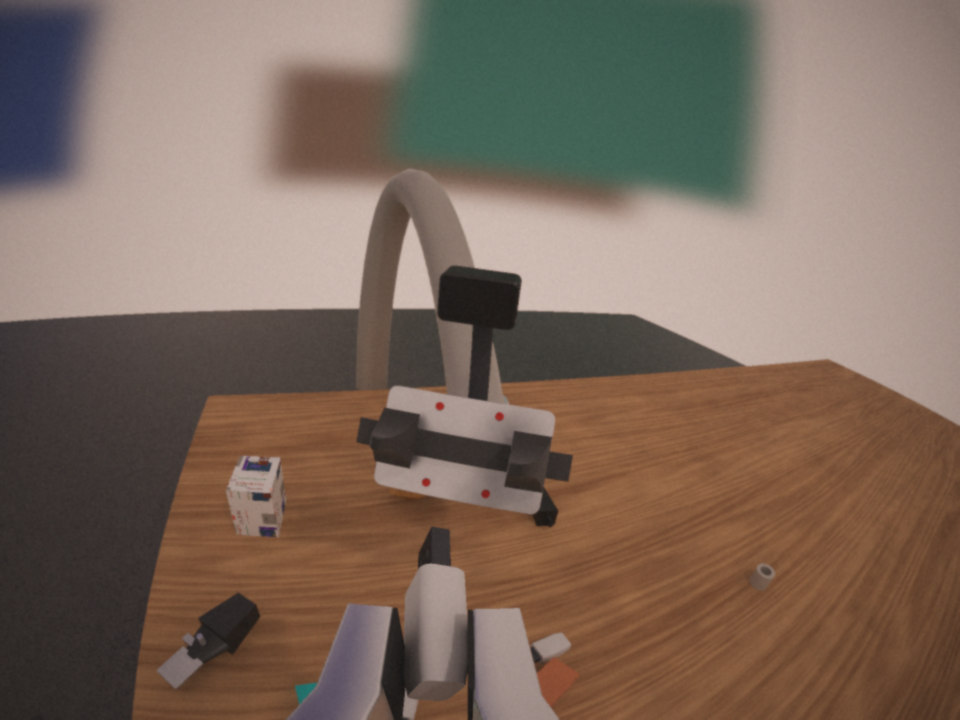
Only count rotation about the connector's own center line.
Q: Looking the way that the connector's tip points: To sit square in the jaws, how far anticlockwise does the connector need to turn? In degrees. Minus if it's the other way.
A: 19
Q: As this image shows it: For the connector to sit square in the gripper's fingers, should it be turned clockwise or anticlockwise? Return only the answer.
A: anticlockwise
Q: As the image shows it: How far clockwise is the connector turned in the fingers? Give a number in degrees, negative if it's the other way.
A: 19
